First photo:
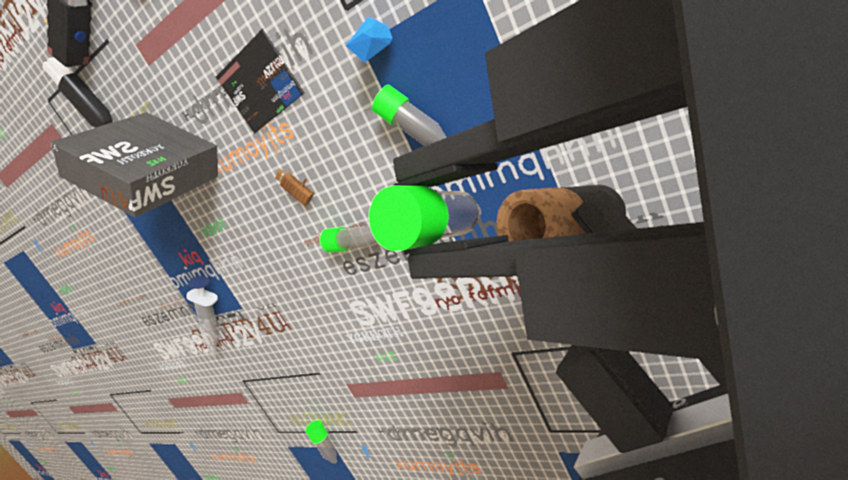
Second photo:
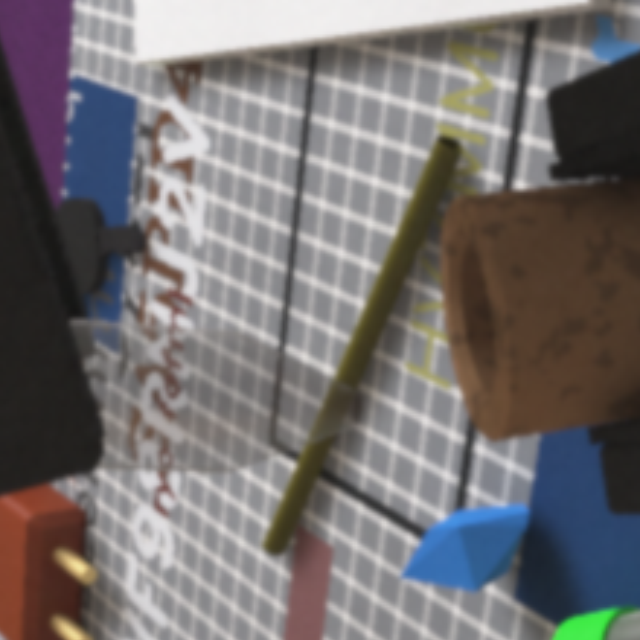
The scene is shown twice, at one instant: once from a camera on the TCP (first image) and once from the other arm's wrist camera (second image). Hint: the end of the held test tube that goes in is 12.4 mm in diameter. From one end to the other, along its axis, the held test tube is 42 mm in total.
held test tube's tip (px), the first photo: (476, 211)
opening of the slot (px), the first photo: (524, 225)
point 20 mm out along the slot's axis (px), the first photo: (482, 232)
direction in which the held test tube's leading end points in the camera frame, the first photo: [0.54, -0.09, 0.84]
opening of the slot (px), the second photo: (470, 320)
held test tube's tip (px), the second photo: (357, 408)
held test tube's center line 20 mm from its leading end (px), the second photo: (127, 396)
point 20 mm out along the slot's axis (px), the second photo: (233, 353)
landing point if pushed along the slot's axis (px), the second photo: (455, 393)
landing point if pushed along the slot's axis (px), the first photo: (494, 209)
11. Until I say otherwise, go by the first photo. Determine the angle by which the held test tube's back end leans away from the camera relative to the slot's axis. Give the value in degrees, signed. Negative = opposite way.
-13
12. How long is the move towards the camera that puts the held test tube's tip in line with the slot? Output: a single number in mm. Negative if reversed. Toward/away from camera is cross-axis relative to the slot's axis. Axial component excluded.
10
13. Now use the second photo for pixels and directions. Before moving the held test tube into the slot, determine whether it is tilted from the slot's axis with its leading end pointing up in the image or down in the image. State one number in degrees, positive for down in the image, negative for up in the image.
12
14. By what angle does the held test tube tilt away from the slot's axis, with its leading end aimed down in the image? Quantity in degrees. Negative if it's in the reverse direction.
12
